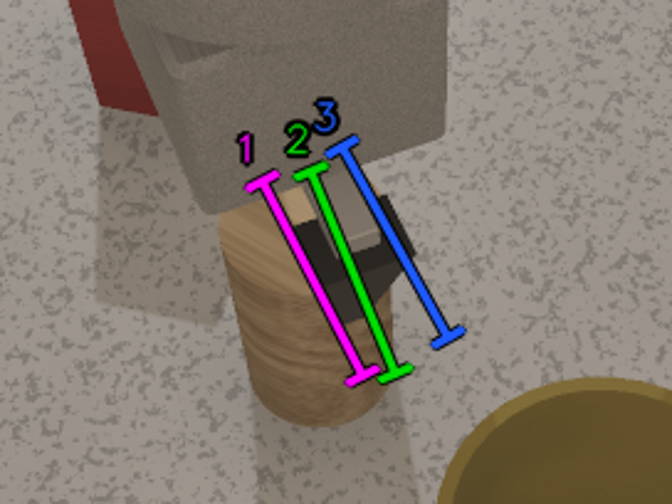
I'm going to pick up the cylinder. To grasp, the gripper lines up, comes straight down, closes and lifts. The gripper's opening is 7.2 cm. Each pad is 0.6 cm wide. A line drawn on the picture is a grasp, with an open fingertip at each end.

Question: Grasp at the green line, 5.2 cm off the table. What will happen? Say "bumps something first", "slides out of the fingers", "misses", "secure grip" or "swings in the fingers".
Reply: secure grip
